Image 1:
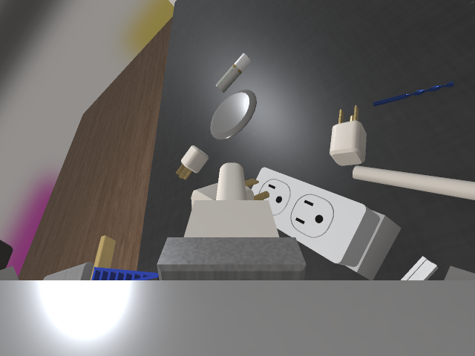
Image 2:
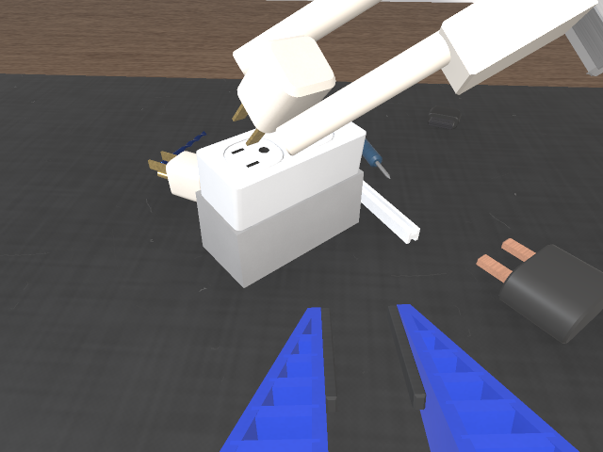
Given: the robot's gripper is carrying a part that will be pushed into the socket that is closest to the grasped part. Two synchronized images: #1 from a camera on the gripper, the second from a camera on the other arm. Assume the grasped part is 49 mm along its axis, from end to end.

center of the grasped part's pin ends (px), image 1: (260, 191)
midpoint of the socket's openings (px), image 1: (273, 196)
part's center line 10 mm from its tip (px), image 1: (250, 195)
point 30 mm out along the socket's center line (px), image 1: (246, 184)
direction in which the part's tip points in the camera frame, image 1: [0.76, -0.26, 0.60]
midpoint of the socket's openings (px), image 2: (254, 154)
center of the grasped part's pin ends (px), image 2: (254, 128)
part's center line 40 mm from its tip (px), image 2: (292, 75)
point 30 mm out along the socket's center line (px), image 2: (253, 96)
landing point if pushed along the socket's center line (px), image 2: (254, 154)
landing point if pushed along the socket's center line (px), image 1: (272, 196)

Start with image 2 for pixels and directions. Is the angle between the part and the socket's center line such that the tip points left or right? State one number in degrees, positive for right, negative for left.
-22

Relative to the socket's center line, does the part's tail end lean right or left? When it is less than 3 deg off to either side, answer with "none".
right

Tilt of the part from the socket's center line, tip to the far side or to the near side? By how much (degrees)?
far side, 26 deg
